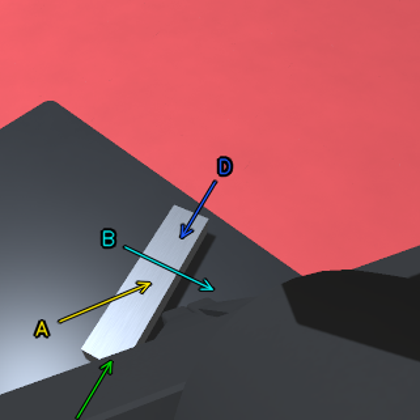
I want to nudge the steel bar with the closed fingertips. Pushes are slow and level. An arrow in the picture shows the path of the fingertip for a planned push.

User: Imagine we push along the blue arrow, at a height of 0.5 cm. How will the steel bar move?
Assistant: It slides along with almost no turn.

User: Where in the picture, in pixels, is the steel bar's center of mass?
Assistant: (150, 284)

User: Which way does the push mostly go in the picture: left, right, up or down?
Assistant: down

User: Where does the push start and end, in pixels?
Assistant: From (215, 181) to (181, 236)
